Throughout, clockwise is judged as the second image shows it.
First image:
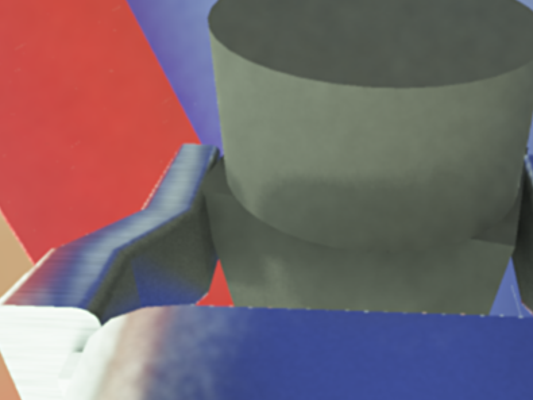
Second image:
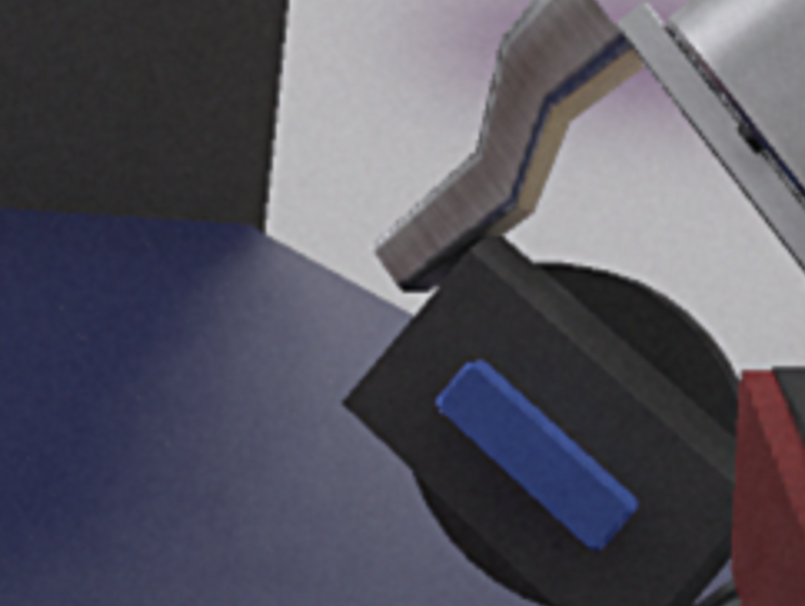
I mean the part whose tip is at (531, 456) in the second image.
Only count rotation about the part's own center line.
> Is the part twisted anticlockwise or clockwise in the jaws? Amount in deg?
13 deg anticlockwise
